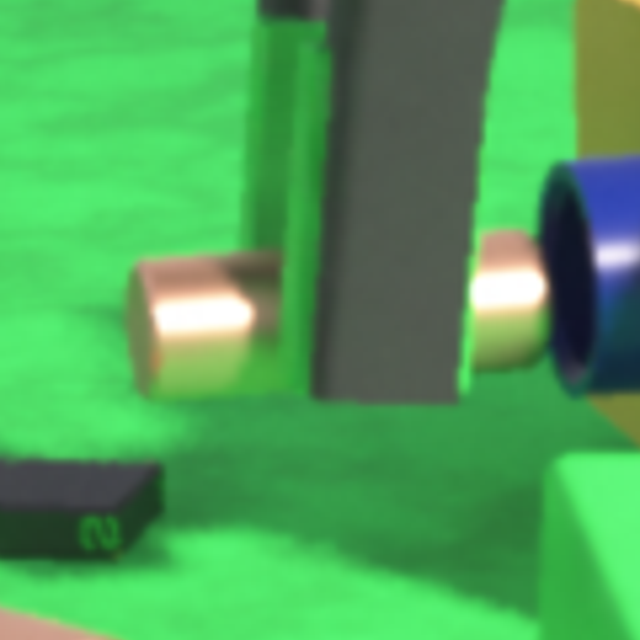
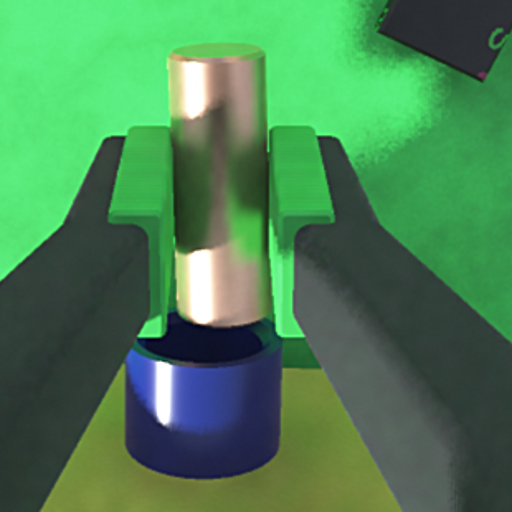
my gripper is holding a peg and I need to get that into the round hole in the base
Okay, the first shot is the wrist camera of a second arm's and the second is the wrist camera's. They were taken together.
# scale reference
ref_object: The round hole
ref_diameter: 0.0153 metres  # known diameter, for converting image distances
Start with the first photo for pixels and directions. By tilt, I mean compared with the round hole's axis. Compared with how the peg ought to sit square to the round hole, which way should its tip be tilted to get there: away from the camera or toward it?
Toward it
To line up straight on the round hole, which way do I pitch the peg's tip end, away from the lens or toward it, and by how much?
Toward the lens, 3°
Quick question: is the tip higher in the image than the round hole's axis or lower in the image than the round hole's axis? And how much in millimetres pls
Lower, 1.4 mm
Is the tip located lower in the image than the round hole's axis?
Yes
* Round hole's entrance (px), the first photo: (566, 280)
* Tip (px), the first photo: (531, 298)
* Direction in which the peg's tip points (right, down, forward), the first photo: [0.98, -0.09, 0.16]
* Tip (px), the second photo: (224, 312)
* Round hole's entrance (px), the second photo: (203, 334)
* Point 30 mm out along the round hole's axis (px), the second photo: (207, 108)
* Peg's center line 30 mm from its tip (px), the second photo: (217, 87)
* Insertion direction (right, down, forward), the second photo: [-0.02, 0.98, 0.22]
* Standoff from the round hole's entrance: 2.4 mm
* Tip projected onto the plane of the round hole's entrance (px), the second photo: (224, 329)
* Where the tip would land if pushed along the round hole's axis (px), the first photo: (558, 296)
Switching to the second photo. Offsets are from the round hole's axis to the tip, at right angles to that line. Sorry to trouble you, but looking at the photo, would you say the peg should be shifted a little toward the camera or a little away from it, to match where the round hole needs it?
toward
